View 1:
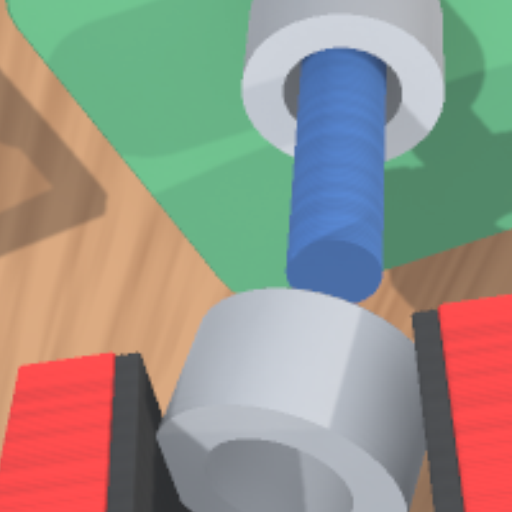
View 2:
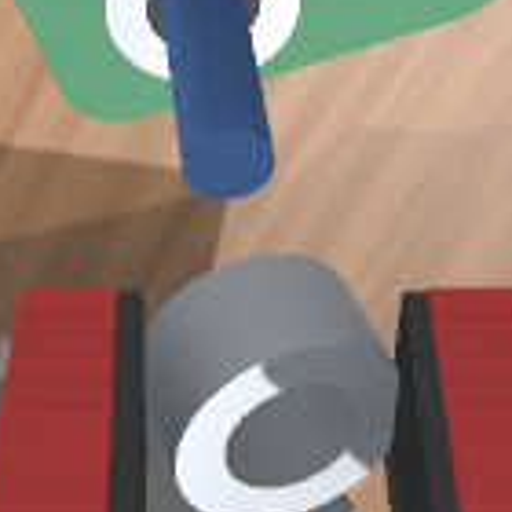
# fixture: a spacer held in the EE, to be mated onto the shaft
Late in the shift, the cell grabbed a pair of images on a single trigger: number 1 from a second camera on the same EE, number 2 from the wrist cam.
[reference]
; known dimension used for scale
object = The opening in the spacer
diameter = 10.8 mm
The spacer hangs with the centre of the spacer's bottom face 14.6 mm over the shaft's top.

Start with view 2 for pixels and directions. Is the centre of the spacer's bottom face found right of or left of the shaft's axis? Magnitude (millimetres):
left, 0.9 mm
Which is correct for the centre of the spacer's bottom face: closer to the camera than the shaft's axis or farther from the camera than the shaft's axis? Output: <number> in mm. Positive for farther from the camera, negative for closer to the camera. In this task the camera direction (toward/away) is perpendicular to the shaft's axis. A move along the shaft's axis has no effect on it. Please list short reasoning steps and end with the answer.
View 2: leading end at [244, 340], shaft at [228, 165]
View 1: leading end at [317, 367], shaft at [334, 273]
Let g be the gap along the axis, d the offset away from view 2's camera, and s the offset to the right in view 2
s ≈ -0.9 mm
In view 2 it looks 13.8 mm out along the axis: 0.67 g + 0.74 d = 13.8
In view 1 it looks 6.9 mm out along the axis: 0.73 g - 0.65 d + 0.22 s = 6.9
Solving: g = 14.6 mm, d = 5.5 mm
Final answer: 5.5
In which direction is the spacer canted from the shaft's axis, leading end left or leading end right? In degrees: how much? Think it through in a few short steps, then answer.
Leading end at [244, 340]
10 mm back along its center line: [291, 432]
If it were straight, that would be at [260, 440]
The difference has a component of 31.7 px right
At about 13.53 px/mm, that's 31.7 / 13.53 = 2.3 mm
Its tail end leans asin(2.3 / 10) = 13° that way, so its leading end points left
Final answer: left, 13°
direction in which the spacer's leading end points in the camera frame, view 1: [0.30, -0.71, 0.64]
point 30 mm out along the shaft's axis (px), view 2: [274, 451]
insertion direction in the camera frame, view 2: [-0.09, -0.64, 0.76]
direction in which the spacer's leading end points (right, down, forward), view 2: [-0.32, -0.58, 0.75]
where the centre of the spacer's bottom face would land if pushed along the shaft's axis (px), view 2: [225, 213]
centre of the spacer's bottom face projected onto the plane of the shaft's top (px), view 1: [324, 226]
